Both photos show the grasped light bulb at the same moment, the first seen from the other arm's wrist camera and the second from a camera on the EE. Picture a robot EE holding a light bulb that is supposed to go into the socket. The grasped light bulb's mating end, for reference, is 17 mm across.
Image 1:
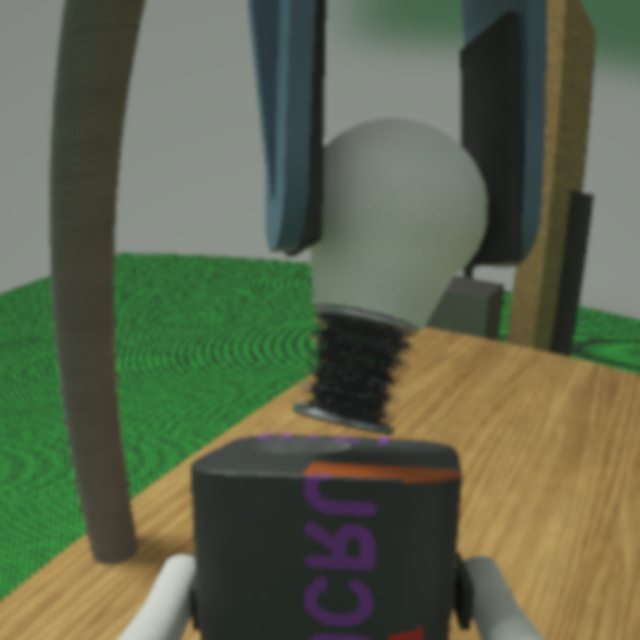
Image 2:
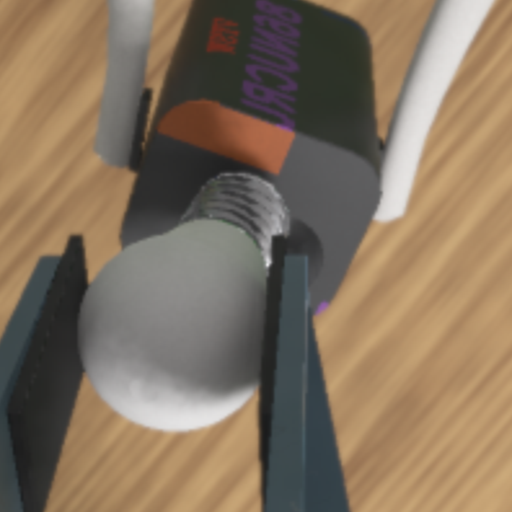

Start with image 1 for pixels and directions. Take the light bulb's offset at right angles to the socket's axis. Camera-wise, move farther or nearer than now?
Farther
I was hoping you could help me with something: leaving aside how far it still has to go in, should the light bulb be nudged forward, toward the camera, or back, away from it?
back
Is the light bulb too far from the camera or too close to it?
Too close to the camera, by 10.6 mm.
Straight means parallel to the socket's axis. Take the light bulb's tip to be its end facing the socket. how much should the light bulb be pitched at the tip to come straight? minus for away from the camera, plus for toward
-4°
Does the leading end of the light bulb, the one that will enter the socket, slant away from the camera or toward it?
toward
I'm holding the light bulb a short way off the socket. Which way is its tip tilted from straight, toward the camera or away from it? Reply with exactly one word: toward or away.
toward
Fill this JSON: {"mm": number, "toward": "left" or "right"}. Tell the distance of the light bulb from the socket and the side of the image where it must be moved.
{"mm": 7.1, "toward": "left"}
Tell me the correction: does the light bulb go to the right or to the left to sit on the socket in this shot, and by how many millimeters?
To the left, 7.1 millimeters
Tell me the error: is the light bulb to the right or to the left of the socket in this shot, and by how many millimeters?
To the right, 7.1 millimeters
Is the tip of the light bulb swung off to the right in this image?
No.
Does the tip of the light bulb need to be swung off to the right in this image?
Yes.
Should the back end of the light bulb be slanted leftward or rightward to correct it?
It should be slanted leftward.
